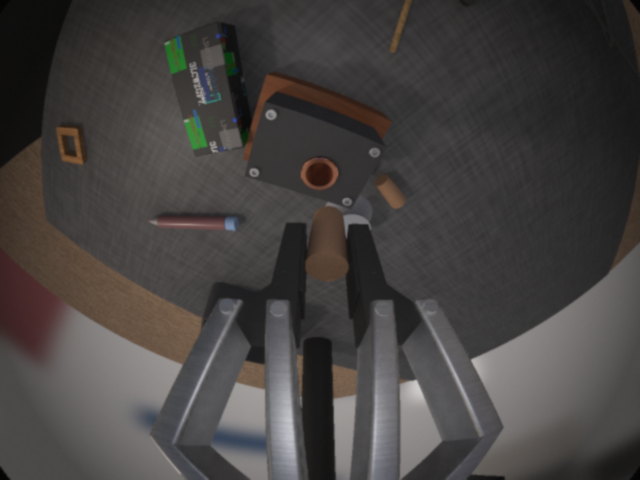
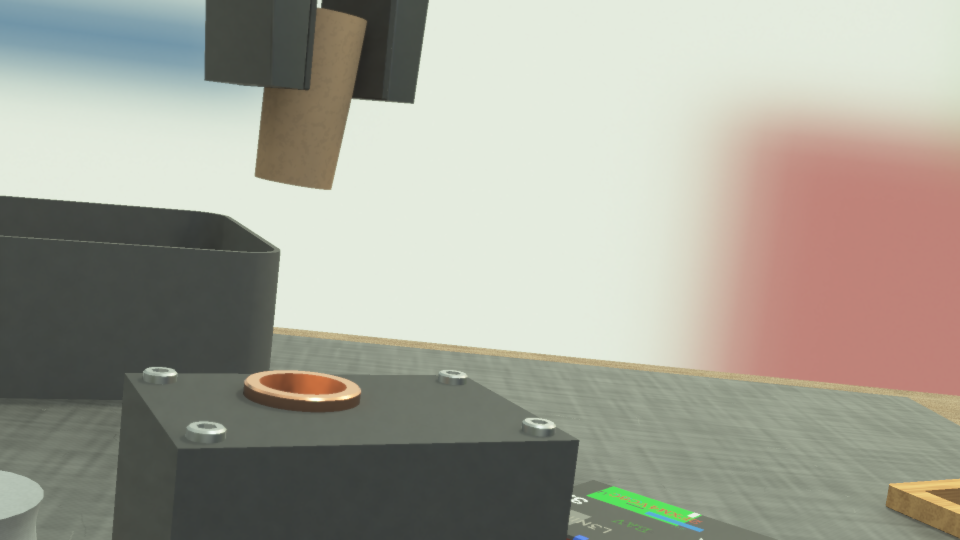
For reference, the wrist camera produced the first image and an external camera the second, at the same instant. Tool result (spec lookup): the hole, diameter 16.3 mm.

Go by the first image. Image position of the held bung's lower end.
(328, 218)

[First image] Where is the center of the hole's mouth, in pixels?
(319, 174)

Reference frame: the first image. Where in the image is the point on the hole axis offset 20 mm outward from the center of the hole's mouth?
(319, 193)

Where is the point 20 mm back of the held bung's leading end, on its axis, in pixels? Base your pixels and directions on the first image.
(327, 247)

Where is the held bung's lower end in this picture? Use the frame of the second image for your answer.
(293, 182)

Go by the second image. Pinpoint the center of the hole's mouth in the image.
(303, 383)

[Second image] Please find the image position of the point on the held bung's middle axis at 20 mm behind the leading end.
(311, 73)

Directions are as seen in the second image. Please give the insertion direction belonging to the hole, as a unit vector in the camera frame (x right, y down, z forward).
[-0.11, 0.98, 0.13]

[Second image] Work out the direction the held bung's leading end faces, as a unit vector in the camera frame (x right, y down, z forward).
[-0.18, 0.98, 0.11]

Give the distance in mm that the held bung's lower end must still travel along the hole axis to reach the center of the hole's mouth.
37.1 mm

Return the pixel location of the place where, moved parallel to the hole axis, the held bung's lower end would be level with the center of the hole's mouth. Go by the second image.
(274, 381)

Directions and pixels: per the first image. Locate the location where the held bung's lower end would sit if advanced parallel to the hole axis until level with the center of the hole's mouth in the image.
(326, 179)

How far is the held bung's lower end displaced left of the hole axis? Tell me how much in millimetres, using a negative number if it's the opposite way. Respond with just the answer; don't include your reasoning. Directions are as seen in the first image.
-4.2

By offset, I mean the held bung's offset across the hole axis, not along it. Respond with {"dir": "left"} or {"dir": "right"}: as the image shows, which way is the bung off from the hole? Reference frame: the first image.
{"dir": "right"}

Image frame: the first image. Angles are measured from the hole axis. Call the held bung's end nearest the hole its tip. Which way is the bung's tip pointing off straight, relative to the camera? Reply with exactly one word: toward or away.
away

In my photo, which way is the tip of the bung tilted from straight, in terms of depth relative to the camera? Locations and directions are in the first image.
Away from the camera

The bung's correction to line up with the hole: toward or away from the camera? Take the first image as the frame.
Toward

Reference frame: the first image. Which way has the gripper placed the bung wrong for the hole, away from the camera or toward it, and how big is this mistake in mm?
Away from the camera, 3.4 mm.
